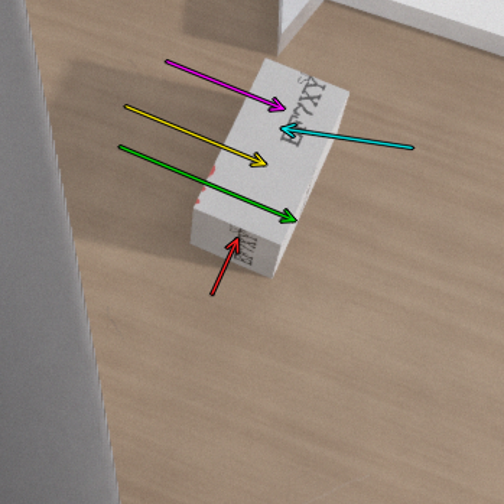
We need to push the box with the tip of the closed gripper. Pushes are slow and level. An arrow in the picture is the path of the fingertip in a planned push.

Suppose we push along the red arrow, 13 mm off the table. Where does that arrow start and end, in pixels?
From (212, 294) to (237, 239)

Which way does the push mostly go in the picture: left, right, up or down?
up

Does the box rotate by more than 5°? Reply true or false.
false
